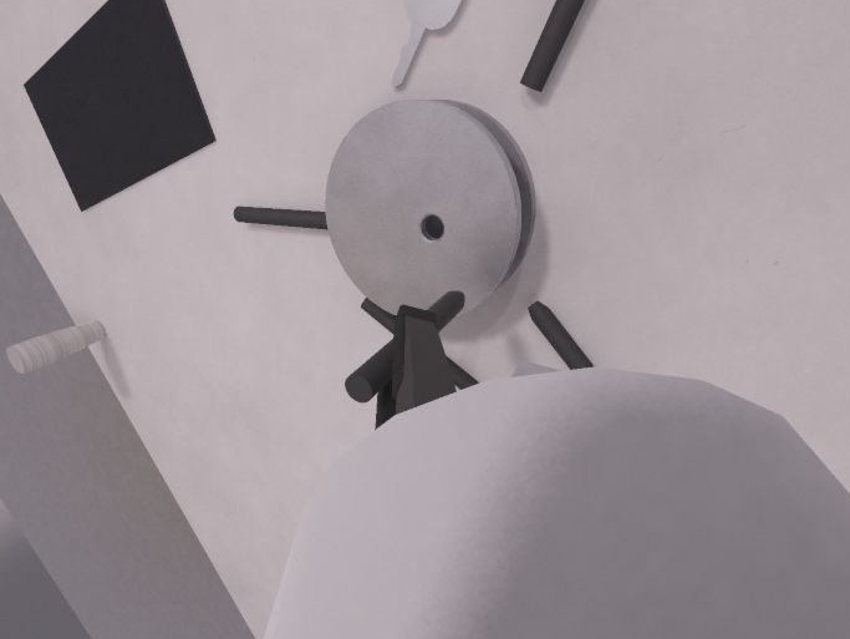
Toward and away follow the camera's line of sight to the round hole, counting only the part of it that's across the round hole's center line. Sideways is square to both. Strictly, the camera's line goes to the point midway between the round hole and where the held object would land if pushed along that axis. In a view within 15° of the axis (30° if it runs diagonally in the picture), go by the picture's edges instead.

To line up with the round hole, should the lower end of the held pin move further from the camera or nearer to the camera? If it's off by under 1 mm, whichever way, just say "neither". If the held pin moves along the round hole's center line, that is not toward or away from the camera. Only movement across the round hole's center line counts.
further
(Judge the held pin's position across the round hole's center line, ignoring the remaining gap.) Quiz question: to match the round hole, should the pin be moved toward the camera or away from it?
Away from it
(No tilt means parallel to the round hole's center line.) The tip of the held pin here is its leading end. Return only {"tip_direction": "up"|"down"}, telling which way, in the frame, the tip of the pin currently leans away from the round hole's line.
{"tip_direction": "up"}
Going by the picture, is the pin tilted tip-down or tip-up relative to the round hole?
tip-up
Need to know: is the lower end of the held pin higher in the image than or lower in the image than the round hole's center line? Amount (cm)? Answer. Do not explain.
2.98 cm lower
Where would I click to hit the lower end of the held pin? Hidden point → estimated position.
(458, 297)
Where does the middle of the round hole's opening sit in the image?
(431, 228)
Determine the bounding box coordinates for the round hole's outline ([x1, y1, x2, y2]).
[420, 215, 442, 241]
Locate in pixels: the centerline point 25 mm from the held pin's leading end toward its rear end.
(433, 320)
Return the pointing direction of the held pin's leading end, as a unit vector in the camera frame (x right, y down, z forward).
[0.47, -0.42, 0.78]
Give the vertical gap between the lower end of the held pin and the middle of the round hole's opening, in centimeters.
1.37
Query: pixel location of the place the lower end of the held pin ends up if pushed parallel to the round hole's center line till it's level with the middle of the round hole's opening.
(471, 287)
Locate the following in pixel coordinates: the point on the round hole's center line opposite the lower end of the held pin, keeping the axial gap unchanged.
(415, 235)
